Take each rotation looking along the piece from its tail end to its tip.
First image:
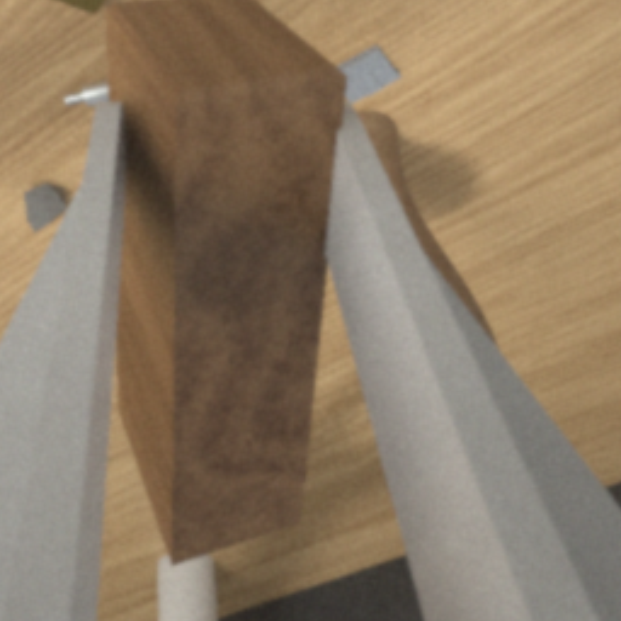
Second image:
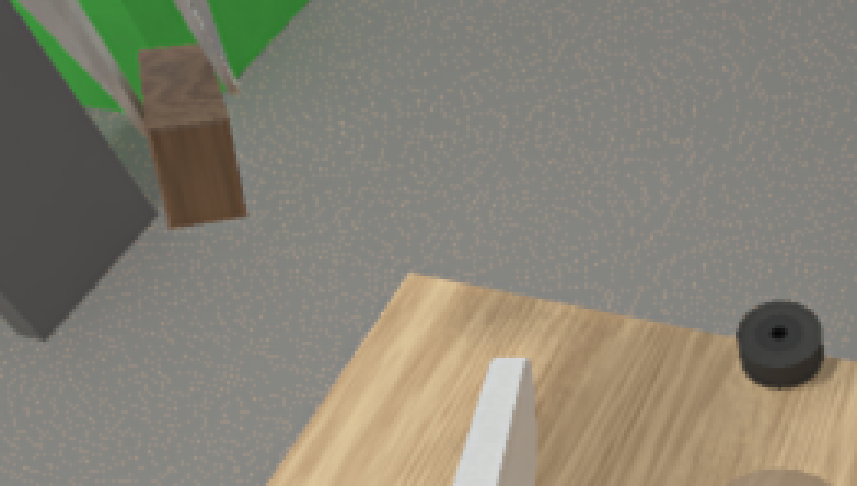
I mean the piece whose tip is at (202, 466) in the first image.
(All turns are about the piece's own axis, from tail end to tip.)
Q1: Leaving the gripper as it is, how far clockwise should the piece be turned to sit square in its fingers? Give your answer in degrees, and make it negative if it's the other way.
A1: +18.5

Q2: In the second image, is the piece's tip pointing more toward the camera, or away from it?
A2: toward

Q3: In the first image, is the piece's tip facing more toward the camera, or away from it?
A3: away

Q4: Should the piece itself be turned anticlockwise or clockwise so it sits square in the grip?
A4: clockwise
